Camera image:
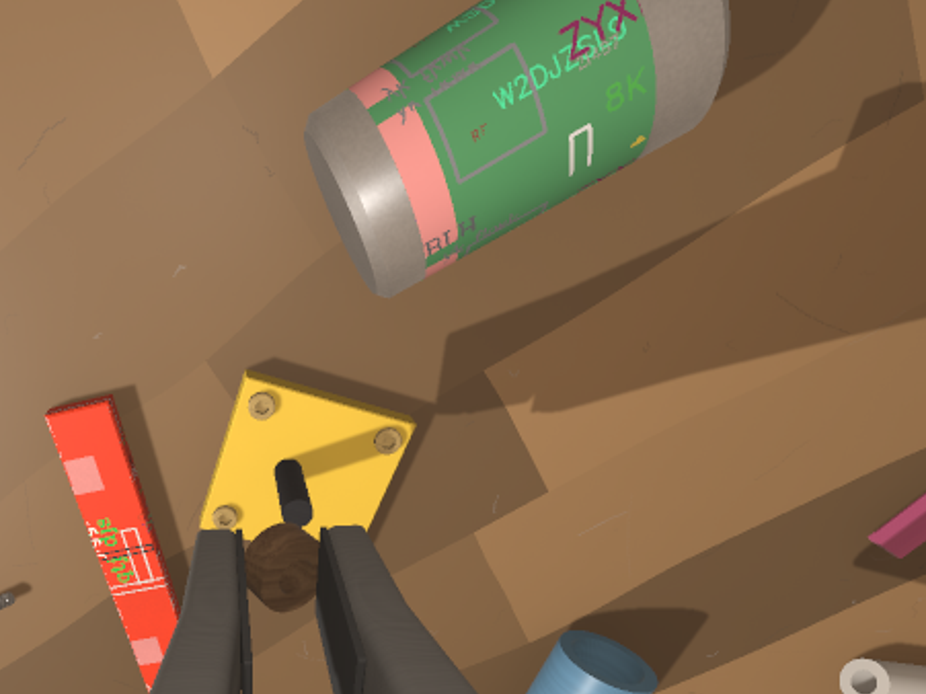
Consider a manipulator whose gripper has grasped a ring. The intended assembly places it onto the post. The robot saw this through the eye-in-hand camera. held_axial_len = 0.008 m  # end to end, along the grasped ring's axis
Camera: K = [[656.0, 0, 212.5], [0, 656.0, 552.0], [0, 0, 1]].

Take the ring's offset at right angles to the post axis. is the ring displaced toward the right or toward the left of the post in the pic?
toward the left
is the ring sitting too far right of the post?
no
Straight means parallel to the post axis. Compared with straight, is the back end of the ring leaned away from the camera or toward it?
Away from the camera
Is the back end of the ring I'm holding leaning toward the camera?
No.
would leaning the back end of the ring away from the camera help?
no
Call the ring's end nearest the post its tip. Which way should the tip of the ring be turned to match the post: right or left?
Right
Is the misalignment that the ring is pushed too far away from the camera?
No
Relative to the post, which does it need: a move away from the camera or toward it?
away
